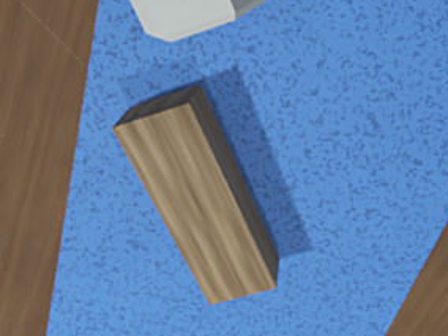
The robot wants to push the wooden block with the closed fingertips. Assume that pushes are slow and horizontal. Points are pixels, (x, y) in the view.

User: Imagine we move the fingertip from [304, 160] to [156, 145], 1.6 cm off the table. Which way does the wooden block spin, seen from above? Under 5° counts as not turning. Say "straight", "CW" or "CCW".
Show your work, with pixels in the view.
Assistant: In the view, it goes mostly left.
The center of mass is at [205, 201].
The push's line passes above the center of mass.
Pushing left, above the center of mass, turns it counterclockwise.
Answer: CCW
